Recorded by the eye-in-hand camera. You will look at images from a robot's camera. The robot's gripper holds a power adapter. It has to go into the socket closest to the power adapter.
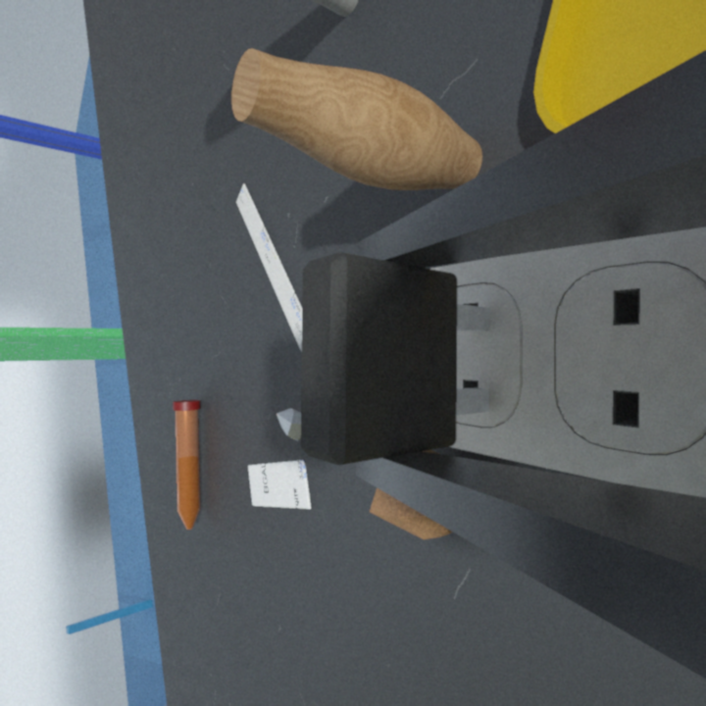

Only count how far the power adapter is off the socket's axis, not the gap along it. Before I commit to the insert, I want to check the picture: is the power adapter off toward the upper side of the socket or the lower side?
It's off toward the lower side in the picture.
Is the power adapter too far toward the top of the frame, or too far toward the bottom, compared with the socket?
Too far toward the bottom
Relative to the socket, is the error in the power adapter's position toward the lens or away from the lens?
Toward the lens
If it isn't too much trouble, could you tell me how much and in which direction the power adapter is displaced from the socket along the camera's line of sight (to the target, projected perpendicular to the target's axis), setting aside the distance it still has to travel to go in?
5 mm toward the camera
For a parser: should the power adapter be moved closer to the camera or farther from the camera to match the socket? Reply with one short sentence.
It should be moved farther from the camera.
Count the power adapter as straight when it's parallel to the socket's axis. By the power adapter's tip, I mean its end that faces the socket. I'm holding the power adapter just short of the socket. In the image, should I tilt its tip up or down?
Up
